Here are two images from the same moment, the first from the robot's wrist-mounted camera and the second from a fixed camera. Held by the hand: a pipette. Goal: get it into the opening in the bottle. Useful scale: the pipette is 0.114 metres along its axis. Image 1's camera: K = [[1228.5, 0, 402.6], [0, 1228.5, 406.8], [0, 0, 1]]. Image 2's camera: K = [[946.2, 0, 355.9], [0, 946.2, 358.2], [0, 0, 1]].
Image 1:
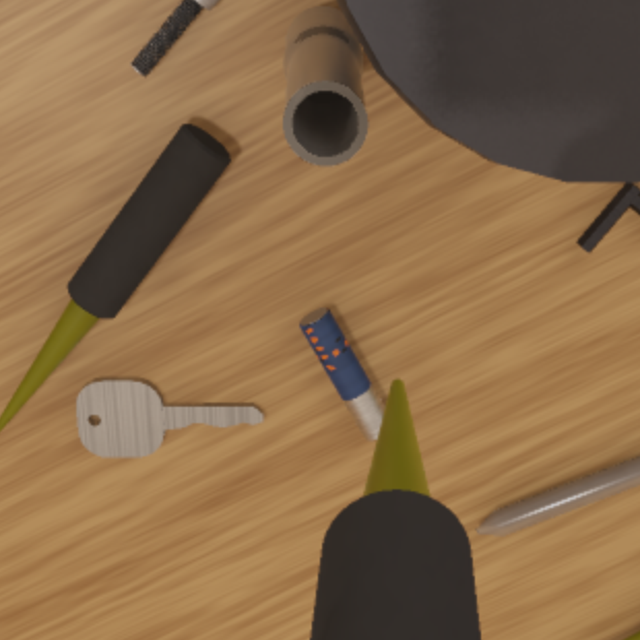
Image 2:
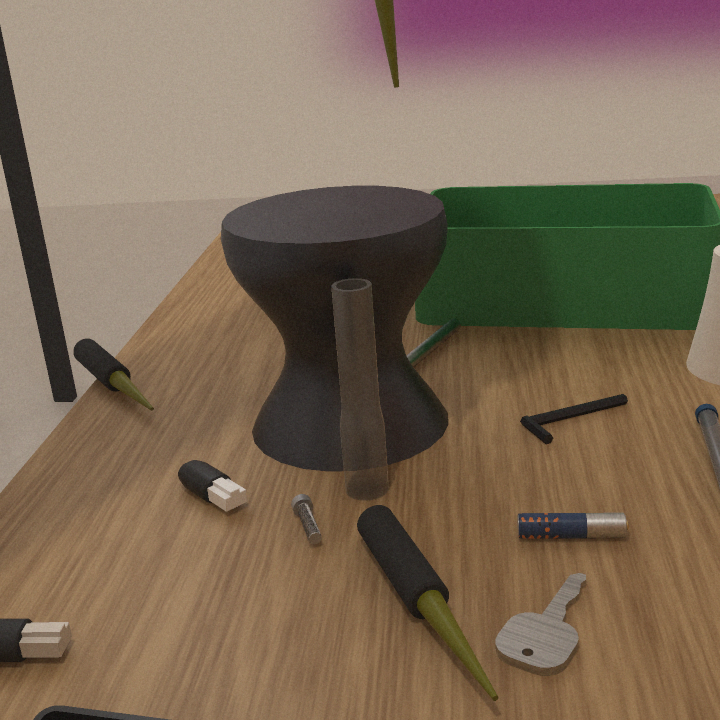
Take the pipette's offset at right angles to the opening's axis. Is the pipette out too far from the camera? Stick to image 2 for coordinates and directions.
No
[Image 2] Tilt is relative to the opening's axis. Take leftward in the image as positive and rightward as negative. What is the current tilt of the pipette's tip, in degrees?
-5°
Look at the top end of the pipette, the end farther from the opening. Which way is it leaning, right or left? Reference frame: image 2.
Left
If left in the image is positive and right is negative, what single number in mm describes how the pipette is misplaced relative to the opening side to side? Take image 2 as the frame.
-23.8 mm
